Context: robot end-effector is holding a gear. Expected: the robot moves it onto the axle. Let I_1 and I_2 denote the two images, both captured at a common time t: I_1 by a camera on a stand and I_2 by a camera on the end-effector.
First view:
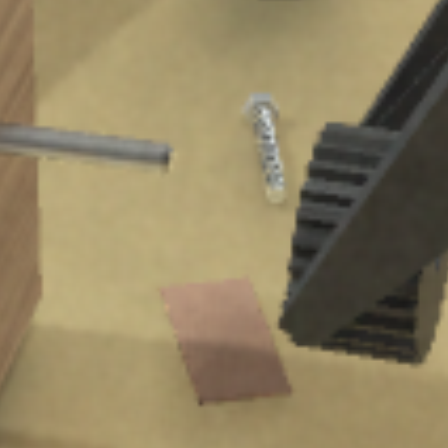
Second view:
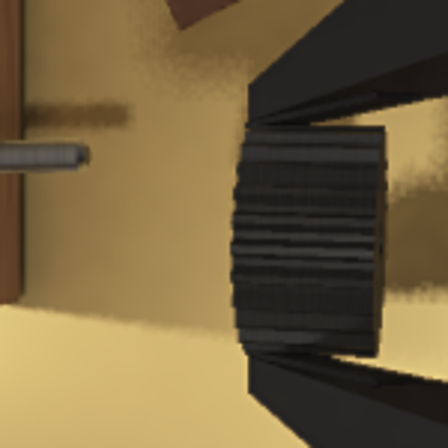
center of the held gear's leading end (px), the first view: [312, 233]
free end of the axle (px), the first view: [172, 159]
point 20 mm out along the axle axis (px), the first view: [296, 175]
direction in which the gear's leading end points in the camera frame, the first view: [-0.96, -0.17, 0.22]
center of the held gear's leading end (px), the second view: [250, 237]
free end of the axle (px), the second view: [87, 155]
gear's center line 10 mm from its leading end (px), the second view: [316, 240]
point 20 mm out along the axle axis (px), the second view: [215, 153]
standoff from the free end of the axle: 25 mm
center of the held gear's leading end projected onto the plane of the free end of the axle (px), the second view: [91, 237]
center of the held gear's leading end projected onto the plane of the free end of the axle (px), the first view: [153, 212]
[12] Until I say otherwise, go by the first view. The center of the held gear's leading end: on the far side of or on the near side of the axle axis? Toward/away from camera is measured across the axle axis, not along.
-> near side
